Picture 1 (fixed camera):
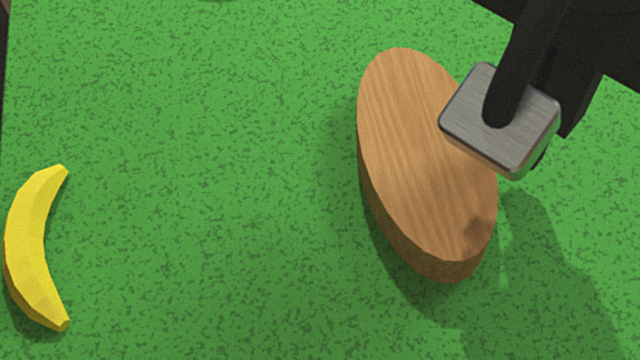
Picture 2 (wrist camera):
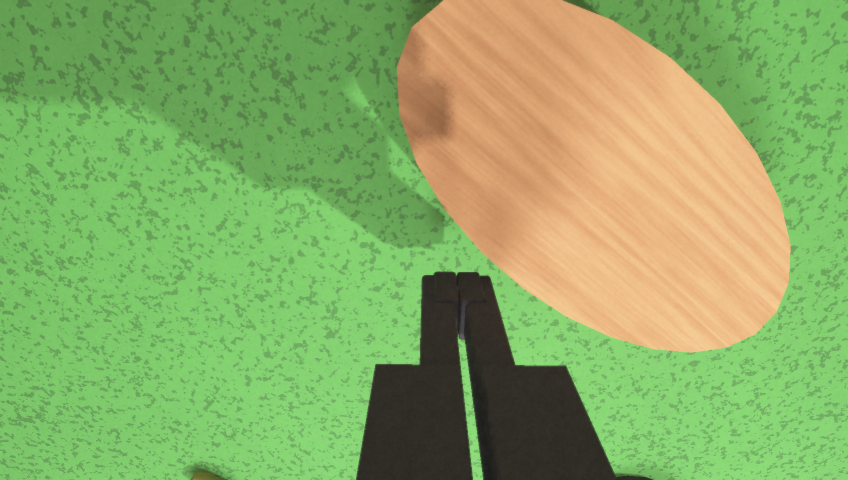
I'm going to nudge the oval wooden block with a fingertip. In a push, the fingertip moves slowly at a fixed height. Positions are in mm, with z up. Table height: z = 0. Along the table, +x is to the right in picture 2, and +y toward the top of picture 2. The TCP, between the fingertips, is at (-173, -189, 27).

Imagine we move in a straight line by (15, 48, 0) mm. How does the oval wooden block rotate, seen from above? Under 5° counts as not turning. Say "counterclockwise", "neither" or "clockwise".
clockwise

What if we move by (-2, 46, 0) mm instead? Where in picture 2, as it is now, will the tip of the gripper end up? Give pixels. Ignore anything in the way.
(454, 172)

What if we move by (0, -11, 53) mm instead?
(466, 428)
